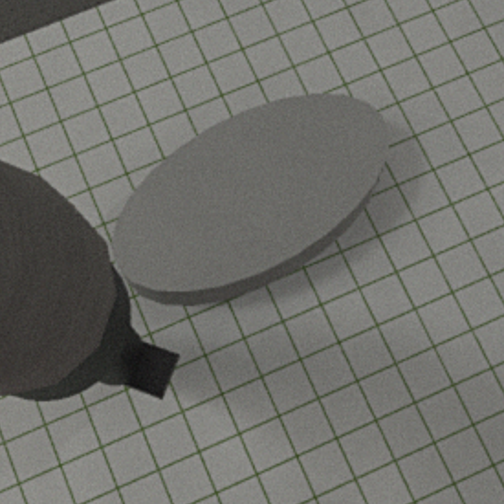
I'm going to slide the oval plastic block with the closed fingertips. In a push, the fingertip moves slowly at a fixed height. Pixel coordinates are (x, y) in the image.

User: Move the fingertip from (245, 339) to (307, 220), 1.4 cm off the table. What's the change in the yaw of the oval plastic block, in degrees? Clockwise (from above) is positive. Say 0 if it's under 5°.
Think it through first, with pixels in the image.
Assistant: In the image, it goes mostly up.
The center of mass is at (253, 200).
The push's line passes right of the center of mass.
Pushing up, right of the center of mass, turns it counterclockwise.
Answer: -17
